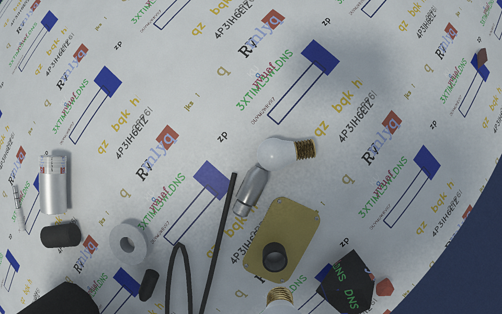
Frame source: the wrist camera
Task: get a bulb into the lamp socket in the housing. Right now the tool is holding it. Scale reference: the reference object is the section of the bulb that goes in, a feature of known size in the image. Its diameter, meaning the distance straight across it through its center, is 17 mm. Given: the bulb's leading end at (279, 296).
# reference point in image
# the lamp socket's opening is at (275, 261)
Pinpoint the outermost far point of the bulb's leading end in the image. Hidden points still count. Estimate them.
(280, 305)

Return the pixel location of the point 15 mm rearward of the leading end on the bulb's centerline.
(280, 309)

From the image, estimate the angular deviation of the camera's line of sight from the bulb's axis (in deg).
31.7°

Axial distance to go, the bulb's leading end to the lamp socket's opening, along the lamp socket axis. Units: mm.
60.7 mm

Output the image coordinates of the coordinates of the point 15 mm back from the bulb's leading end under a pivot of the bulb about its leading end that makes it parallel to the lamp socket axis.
(281, 309)

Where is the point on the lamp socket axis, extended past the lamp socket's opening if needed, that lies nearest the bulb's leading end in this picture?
(279, 297)

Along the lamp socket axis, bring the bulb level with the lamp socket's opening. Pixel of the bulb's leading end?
(275, 260)

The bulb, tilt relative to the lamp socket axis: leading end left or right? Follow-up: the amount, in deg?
Right, 2.5°

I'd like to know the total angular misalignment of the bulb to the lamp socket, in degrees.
2.6°
